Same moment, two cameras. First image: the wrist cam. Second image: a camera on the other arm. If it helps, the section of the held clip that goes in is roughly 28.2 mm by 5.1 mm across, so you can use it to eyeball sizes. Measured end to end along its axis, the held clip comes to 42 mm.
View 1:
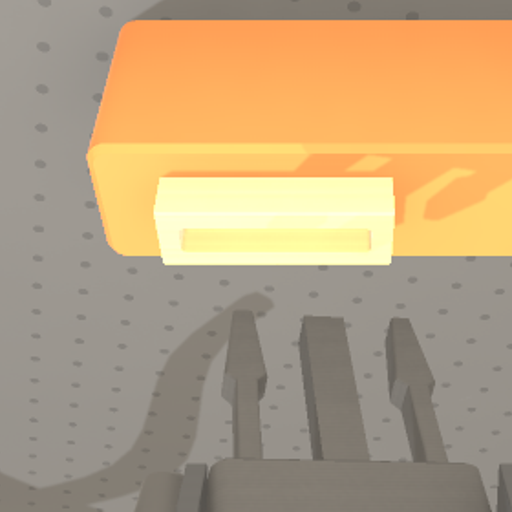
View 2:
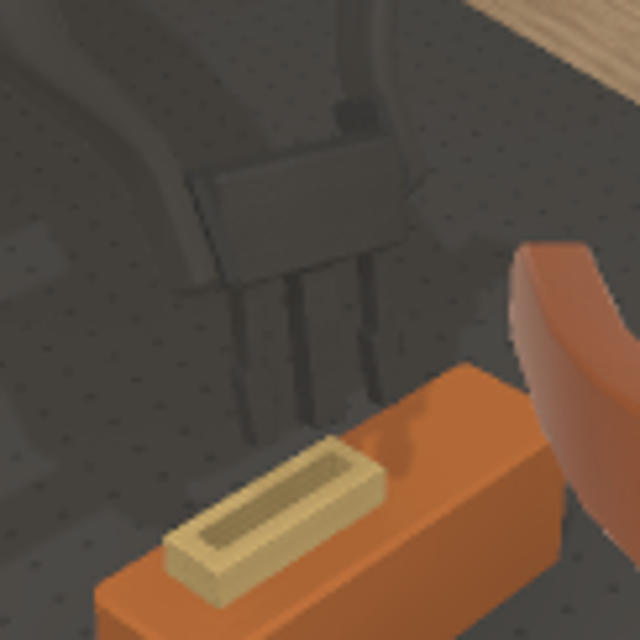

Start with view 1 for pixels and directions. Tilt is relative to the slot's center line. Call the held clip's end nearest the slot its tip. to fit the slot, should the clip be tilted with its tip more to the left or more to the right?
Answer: right
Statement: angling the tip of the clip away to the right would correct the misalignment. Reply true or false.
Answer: true
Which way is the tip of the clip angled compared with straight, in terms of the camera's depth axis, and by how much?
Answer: Away from the camera, 13.6°
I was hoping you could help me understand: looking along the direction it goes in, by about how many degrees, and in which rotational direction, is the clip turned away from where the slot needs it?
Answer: 10.6° clockwise
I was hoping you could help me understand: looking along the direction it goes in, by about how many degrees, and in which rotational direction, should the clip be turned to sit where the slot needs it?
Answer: 10.6° counterclockwise
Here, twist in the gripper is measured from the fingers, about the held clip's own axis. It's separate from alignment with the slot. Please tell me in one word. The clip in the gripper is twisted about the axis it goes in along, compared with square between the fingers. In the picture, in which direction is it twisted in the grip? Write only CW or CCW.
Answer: CW
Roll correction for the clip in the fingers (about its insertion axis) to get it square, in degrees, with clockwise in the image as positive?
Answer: -9.8°
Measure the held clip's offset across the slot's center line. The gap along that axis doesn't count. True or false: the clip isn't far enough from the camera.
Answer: False
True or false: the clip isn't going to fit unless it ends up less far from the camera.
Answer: True
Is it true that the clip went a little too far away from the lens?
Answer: Yes
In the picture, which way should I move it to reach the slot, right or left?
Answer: left
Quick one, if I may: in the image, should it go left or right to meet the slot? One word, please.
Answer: left
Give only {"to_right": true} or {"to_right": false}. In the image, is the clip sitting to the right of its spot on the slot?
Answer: {"to_right": true}
